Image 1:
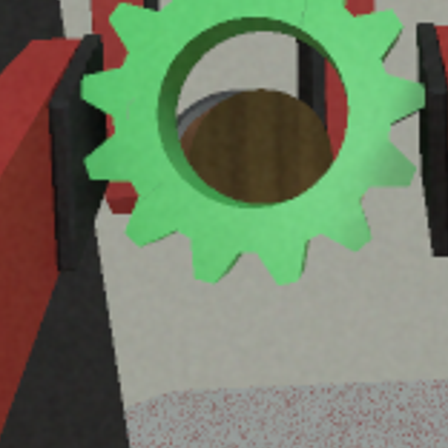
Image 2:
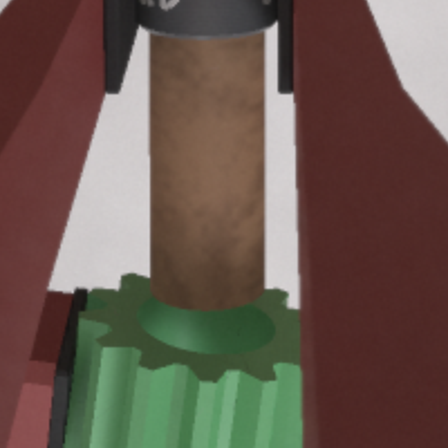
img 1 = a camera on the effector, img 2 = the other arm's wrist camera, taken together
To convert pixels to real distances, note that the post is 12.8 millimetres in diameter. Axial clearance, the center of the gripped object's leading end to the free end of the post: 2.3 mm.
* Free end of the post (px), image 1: (261, 160)
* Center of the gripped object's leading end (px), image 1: (262, 117)
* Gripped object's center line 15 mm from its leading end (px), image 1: (254, 112)
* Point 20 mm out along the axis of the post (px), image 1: (284, 156)
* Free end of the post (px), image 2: (208, 286)
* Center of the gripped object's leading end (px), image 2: (206, 321)
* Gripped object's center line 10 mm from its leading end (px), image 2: (194, 409)
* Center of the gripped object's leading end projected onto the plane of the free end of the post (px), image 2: (206, 300)
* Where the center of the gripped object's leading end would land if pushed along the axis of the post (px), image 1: (260, 118)
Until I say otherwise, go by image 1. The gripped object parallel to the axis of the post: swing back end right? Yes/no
Yes
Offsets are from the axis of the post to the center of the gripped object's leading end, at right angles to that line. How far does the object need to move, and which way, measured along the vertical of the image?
3.8 mm toward the bottom
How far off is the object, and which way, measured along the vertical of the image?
3.8 mm toward the top
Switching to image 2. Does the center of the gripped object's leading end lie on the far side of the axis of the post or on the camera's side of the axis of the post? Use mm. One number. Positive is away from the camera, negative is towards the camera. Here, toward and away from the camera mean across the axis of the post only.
-3.8
